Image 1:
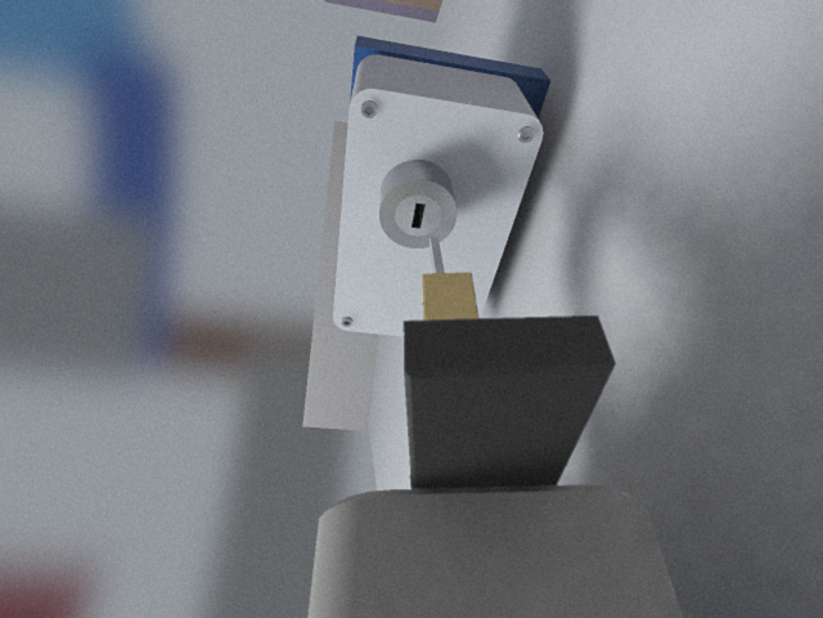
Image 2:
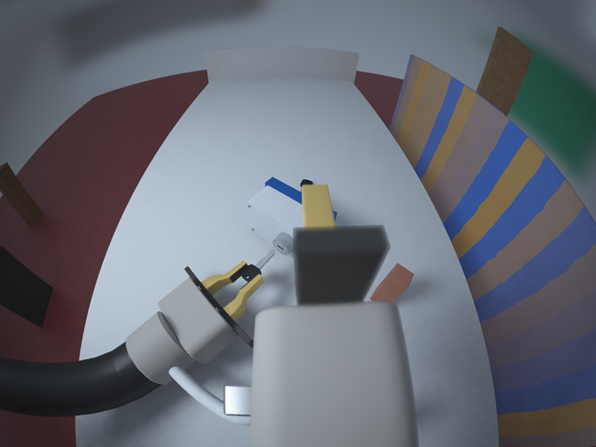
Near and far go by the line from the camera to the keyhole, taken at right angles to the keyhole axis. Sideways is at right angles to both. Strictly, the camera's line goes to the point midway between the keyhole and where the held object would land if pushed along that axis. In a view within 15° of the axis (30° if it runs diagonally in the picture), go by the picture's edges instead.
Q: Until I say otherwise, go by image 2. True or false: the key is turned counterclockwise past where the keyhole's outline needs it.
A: True
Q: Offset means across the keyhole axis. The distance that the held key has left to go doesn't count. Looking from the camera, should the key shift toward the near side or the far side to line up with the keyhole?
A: Near side
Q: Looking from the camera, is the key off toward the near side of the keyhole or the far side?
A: Far side
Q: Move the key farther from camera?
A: No
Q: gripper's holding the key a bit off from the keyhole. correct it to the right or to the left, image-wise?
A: to the right
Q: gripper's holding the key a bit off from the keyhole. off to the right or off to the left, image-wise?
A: to the left
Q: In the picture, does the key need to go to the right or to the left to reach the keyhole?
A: It needs to go to the right.
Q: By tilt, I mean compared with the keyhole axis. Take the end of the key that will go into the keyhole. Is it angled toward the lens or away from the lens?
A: Toward the lens
